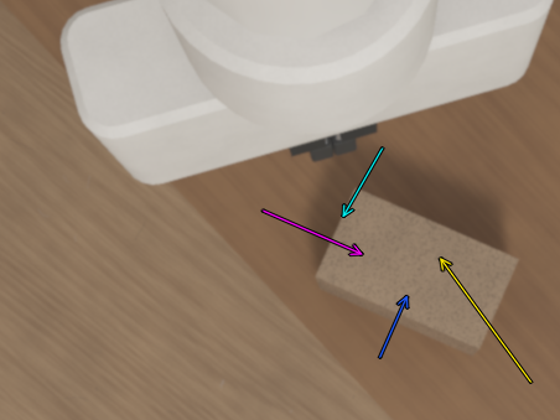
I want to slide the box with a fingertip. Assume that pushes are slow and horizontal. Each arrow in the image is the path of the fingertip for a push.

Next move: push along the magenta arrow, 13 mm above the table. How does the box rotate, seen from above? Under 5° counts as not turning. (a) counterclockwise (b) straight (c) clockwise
b
